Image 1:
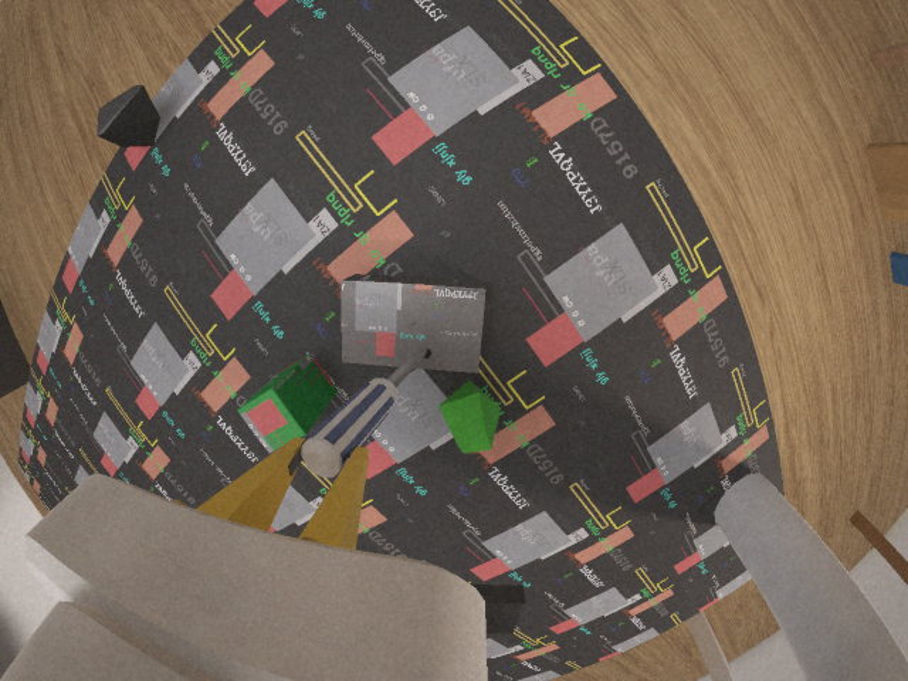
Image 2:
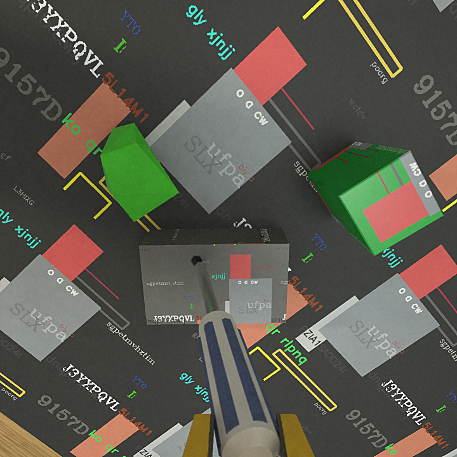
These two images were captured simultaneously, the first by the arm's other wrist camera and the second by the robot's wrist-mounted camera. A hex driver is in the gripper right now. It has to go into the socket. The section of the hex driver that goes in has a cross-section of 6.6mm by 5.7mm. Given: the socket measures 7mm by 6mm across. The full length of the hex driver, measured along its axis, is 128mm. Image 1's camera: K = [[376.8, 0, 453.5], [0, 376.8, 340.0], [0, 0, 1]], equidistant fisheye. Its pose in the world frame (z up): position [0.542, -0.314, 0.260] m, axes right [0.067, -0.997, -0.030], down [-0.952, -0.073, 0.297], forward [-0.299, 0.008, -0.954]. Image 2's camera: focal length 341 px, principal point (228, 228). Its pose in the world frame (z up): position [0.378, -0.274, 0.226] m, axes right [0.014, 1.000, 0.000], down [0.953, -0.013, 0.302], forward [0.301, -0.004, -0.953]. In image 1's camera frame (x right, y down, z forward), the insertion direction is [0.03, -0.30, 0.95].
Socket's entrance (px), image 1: (426, 353)
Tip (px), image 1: (422, 351)
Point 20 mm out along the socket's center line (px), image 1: (422, 364)
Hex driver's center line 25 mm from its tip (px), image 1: (409, 364)
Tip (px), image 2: (200, 266)
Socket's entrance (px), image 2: (196, 260)
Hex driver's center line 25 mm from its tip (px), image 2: (205, 284)
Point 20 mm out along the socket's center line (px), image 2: (193, 274)
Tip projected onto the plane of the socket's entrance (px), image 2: (200, 264)
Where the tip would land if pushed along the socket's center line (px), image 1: (422, 349)
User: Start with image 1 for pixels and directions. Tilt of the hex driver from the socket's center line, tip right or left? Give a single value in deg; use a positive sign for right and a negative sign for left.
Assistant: 10
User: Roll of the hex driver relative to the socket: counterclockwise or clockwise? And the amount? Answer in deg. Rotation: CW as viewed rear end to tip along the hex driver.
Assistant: 1° clockwise
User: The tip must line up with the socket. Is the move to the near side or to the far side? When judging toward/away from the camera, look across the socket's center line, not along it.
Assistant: Far side
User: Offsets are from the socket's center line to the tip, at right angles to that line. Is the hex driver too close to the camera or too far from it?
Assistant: Too close
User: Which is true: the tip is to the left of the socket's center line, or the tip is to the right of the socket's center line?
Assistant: Left
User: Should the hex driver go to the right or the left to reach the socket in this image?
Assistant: The right
